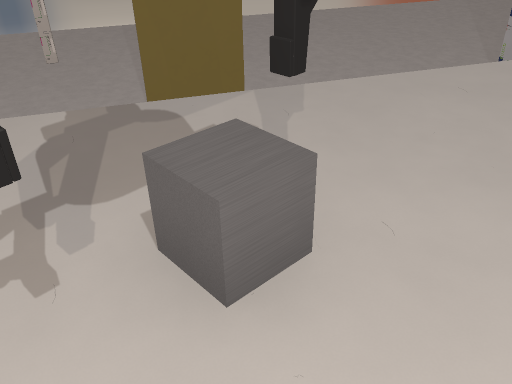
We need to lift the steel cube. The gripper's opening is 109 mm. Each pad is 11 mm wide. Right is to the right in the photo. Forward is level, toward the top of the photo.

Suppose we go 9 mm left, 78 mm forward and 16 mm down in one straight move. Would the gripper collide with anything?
No
